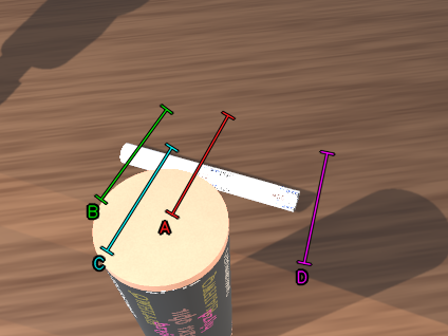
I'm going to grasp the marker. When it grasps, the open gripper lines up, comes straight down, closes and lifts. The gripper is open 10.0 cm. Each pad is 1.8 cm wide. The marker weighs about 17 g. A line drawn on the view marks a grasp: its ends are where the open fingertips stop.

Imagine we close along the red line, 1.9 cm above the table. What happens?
The fingers miss it, and close on air.
